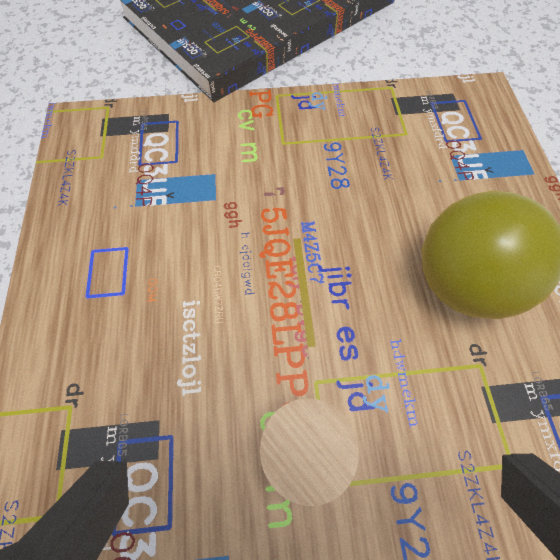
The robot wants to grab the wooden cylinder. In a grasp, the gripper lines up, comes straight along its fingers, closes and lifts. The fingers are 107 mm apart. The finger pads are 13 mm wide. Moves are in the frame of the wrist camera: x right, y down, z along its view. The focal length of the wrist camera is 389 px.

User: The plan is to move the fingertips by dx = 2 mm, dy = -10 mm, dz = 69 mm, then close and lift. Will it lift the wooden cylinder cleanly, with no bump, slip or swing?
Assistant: No

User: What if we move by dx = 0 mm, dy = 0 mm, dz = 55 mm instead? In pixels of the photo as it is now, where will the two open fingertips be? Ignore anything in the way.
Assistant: (178, 415) and (428, 411)

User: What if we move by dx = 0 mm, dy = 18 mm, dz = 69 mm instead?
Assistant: (186, 442) and (416, 438)

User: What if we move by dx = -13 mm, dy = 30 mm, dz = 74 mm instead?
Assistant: (160, 463) and (384, 459)

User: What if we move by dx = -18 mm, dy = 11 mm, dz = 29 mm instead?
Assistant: (111, 470) and (406, 464)
